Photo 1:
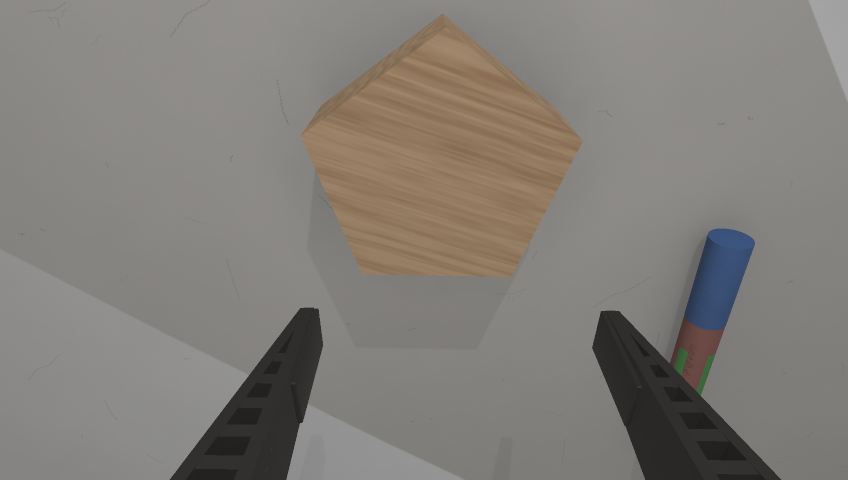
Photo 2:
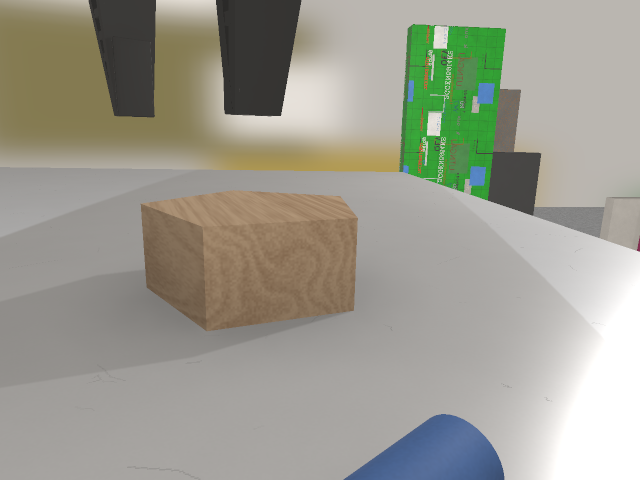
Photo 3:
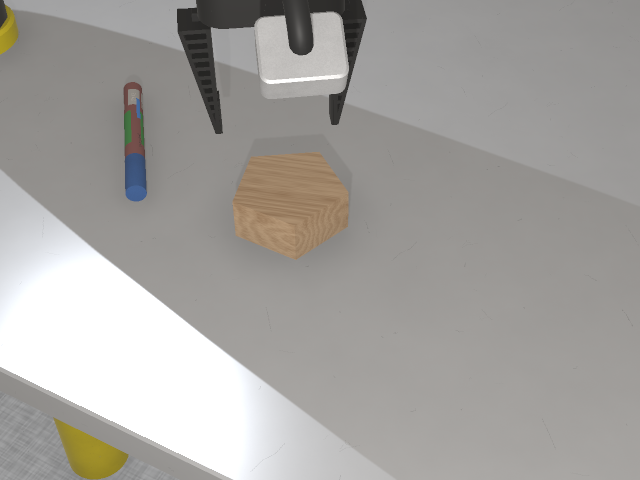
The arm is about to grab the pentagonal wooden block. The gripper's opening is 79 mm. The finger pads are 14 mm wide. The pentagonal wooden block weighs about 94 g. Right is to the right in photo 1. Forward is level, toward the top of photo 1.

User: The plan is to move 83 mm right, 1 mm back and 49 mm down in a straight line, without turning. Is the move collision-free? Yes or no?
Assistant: No
